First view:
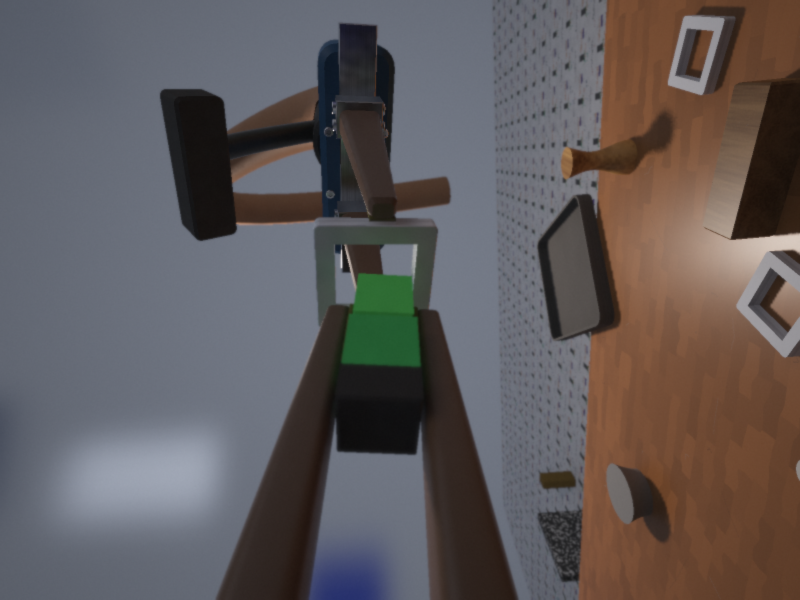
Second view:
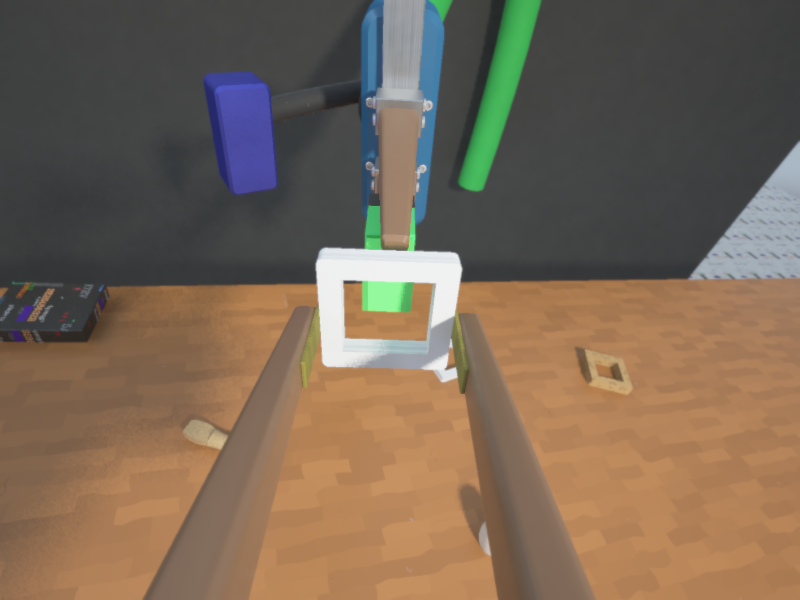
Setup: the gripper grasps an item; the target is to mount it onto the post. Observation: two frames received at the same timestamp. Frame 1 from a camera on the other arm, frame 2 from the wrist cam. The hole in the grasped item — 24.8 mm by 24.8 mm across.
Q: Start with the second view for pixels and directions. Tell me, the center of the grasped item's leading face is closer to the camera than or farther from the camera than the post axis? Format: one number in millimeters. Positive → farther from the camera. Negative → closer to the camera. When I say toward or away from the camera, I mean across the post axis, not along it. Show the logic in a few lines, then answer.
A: The second view: leading end at (387, 306), post at (387, 297)
The first view: leading end at (375, 280), post at (384, 293)
Let g be the gap along the axis, d the offset away from the second view's camera, and s the offset to the right in the second view
s ≈ 0.1 mm
In the second view it looks 2.7 mm out along the axis: 0.66 g + 0.75 d = 2.7
In the first view it looks -3.1 mm across the axis (right is positive): 1.0 d = -3.1
Solving: g = 7.6 mm, d = -3.1 mm
So: -3.1
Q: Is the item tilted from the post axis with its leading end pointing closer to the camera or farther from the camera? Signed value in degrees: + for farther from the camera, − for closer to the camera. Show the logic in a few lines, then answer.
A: Leading end at (387, 306)
10 mm back along its center line: (386, 328)
If it were straight, that would be at (385, 331)
The difference has a component of 3.1 px closer to the camera
At about 2.61 px/mm, that's 3.1 / 2.61 = 1.2 mm
Its back end leans asin(1.2 / 10) = 7° that way, so its leading end points farther from the camera
So: +7
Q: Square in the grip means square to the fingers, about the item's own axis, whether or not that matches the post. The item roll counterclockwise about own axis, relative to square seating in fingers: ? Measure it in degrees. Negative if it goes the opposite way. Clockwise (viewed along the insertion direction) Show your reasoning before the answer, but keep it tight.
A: Across its leading end, its midline runs from (322, 304) to (450, 308)
Square in the fingers, that would run from (322, 304) to (450, 308)
So it's rolled about 0°
So: 0
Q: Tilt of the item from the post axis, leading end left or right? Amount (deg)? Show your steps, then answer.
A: Leading end at (387, 306)
10 mm back along its center line: (386, 328)
If it were straight, that would be at (385, 331)
The difference has a component of 0.7 px right
At about 3.73 px/mm, that's 0.7 / 3.73 = 0.2 mm
Its back end leans asin(0.2 / 10) = 1° that way, so its leading end points left
So: 1 degree left
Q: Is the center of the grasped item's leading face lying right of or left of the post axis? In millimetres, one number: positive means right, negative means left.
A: +0.1
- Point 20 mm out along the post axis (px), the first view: (385, 261)
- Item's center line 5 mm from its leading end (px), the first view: (374, 272)
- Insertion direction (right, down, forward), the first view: [-0.01, 0.54, -0.84]
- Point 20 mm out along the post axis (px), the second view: (385, 346)
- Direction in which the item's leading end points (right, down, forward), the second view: [-0.01, -0.56, 0.83]
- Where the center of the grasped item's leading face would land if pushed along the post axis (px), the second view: (387, 289)
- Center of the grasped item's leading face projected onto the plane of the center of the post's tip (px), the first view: (374, 293)
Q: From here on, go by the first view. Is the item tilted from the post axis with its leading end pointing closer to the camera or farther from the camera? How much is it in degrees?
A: 1 degree closer
